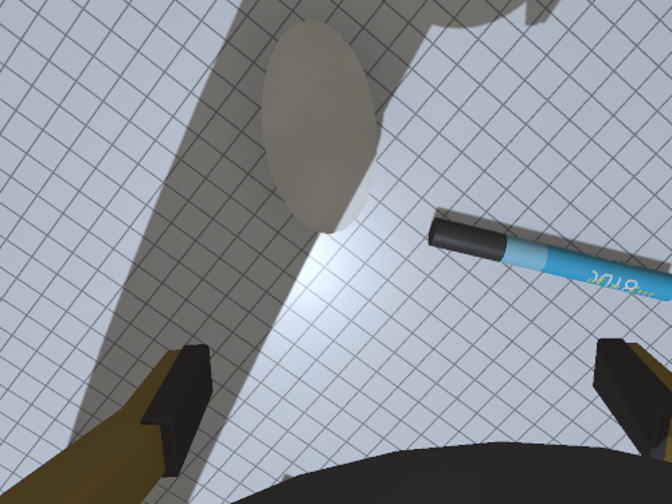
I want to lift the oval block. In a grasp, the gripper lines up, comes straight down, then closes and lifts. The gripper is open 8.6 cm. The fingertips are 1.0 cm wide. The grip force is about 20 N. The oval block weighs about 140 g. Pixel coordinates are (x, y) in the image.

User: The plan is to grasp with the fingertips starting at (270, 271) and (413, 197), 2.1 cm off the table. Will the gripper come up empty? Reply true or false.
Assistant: true
